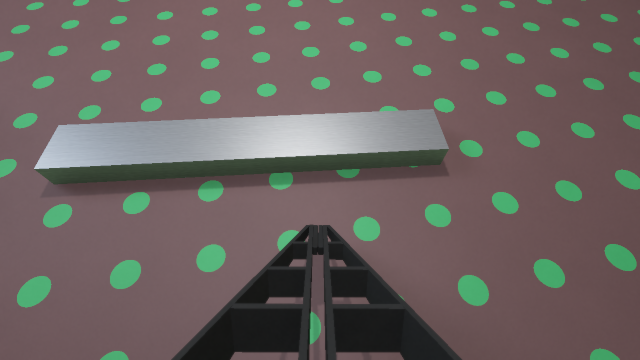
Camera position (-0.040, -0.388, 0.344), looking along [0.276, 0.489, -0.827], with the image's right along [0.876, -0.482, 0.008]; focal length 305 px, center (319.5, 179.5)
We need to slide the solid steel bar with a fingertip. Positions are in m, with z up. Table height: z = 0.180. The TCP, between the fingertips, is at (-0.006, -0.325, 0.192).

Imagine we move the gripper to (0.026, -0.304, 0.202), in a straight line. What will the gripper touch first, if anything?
Nothing

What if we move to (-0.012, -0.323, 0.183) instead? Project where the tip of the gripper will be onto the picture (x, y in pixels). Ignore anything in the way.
(306, 236)

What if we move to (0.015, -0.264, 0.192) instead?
(301, 140)
